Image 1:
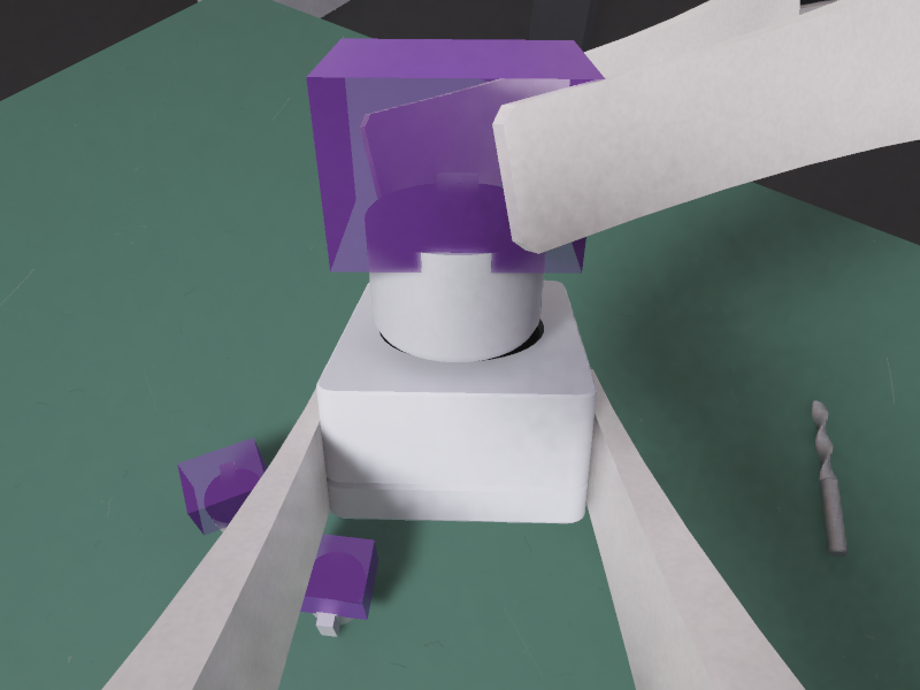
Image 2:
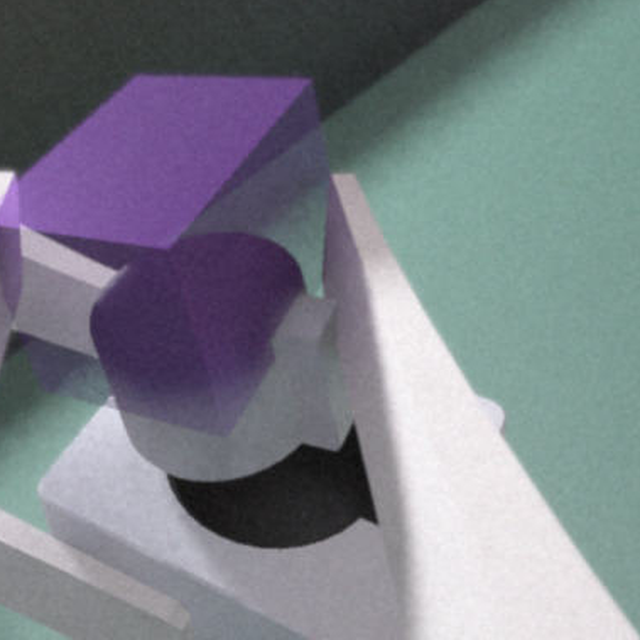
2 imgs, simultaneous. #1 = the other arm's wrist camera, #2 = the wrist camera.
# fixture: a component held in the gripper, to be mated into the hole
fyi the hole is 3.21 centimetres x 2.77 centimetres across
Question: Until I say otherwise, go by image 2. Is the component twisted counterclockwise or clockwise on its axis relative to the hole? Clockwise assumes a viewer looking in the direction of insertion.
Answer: Counterclockwise

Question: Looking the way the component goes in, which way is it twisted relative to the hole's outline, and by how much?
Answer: Counterclockwise, 2°

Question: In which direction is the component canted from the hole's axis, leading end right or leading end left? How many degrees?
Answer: Right, 8 degrees

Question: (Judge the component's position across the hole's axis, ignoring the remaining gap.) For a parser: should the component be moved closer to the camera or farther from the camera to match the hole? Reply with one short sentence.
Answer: It should be moved closer to the camera.

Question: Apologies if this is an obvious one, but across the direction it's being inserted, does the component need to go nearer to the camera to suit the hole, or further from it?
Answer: nearer

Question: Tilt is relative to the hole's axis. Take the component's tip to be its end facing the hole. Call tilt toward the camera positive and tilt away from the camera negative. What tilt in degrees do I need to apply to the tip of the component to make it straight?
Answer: -4°

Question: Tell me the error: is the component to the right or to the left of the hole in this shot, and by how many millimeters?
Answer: To the left, 5.8 millimeters

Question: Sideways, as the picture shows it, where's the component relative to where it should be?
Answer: Too far left

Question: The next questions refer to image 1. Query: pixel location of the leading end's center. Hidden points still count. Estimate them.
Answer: (456,316)

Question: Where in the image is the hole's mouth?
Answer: (461,325)

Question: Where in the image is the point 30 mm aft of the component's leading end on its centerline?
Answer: (457,133)

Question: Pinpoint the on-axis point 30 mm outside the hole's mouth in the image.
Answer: (461,151)

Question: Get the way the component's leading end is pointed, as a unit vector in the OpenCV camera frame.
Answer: [-0.01, 0.83, 0.56]

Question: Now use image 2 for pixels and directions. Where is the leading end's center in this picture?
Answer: (226,402)

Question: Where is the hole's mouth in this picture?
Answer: (274,448)

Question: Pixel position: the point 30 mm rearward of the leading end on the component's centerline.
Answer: (171,218)

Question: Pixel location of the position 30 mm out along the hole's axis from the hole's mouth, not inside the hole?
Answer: (262,274)

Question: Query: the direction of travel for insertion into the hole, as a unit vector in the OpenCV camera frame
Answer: [0.09, 0.84, 0.53]

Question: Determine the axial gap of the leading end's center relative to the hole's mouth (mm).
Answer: 4.7 mm

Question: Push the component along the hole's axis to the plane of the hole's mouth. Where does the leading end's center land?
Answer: (229,426)

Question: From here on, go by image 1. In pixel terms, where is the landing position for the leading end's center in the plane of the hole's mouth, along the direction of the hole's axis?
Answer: (457,342)

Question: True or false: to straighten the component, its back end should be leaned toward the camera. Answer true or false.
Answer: false
